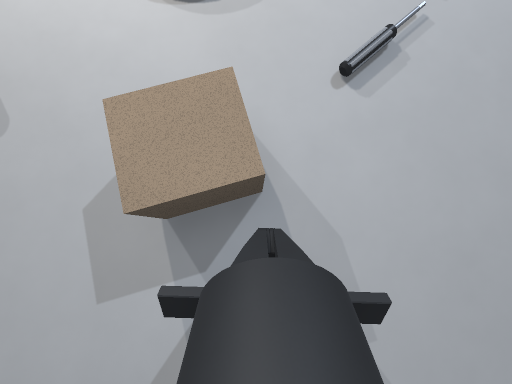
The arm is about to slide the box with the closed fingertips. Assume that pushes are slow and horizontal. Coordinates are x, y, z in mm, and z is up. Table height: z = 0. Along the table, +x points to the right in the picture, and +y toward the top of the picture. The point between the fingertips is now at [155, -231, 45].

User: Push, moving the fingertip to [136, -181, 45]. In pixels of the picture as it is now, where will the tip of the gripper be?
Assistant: [242, 164]

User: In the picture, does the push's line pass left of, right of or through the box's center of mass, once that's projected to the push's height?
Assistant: Right of it

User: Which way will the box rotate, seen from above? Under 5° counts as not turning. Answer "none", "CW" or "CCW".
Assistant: CCW
